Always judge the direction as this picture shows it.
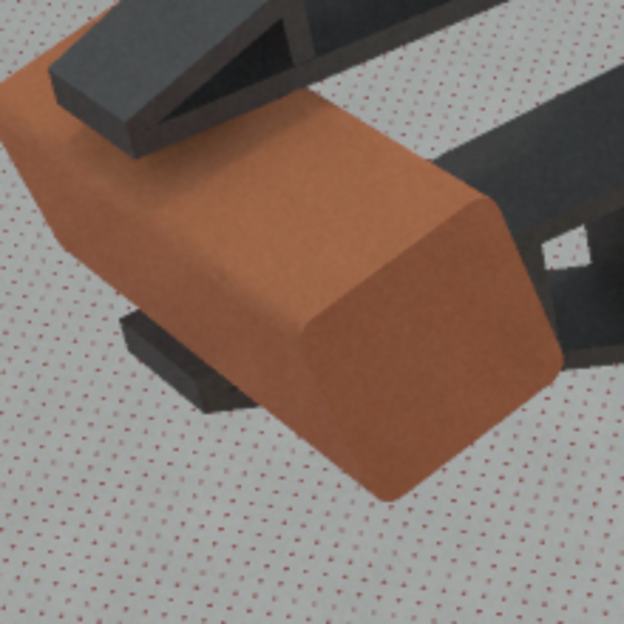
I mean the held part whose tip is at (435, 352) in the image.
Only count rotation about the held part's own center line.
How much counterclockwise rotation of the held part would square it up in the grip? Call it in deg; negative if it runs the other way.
-12
